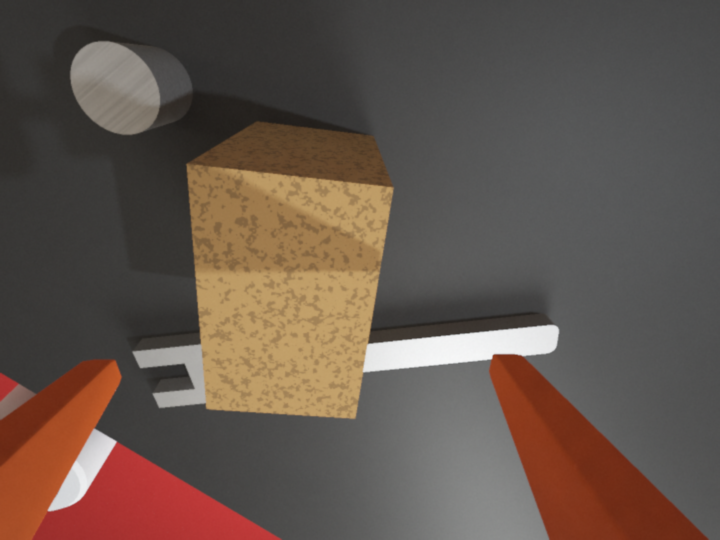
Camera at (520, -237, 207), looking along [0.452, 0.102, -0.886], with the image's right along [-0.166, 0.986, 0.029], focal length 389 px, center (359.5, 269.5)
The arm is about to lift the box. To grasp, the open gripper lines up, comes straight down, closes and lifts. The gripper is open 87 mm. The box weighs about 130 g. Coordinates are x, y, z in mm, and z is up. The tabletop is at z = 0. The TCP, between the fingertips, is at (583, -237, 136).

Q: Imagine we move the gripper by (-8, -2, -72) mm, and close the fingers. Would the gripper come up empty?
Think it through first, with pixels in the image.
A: Open fingertips: (207, 223) and (432, 222)
Their height above the table: 64 mm
Way in: clear.
The fingers overlap it by 31 mm from their tips.
Width at the pads: 61 mm
Once gripped, the pads press on it about 10° from head-on.
Weight: about 130 g
Center of mass: (301, 254), 21 mm horizontally from the middle of where it's gripped
The pads can hold that.
Answer: No.
